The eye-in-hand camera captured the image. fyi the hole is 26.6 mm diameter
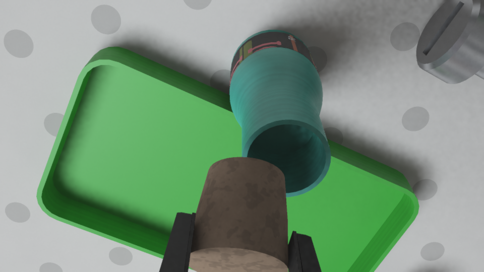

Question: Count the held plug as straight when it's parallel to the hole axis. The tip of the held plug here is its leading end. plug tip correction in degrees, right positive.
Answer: -9
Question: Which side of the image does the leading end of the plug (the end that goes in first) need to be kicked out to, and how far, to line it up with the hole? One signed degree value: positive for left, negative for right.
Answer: 9°
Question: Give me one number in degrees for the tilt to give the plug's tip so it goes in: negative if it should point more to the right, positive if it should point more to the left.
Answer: +9°
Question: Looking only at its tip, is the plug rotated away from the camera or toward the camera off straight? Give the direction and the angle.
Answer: Toward the camera, 30°
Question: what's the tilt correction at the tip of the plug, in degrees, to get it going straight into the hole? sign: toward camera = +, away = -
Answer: -30°
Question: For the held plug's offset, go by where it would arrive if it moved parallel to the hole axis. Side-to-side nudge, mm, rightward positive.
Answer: 13 mm
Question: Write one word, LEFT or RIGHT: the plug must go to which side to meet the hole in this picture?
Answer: RIGHT
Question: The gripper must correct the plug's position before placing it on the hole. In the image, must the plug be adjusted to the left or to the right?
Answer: To the right
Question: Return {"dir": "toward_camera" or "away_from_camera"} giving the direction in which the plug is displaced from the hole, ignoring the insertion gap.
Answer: {"dir": "toward_camera"}
